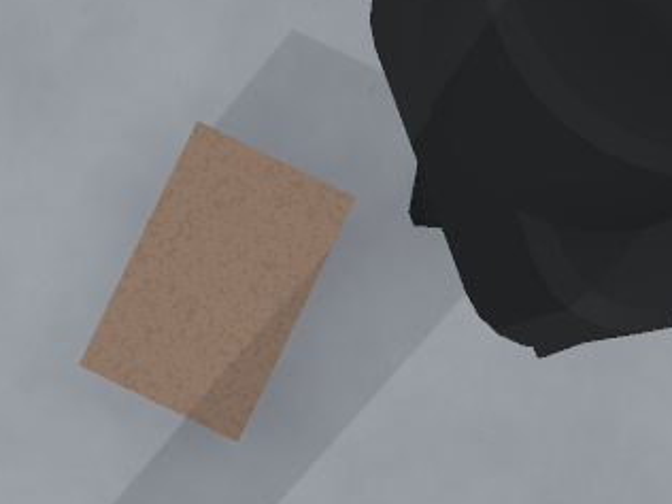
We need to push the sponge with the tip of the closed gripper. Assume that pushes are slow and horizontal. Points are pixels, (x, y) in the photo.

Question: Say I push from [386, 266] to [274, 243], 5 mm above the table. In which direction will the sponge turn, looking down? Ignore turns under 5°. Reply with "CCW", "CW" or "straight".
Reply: CCW
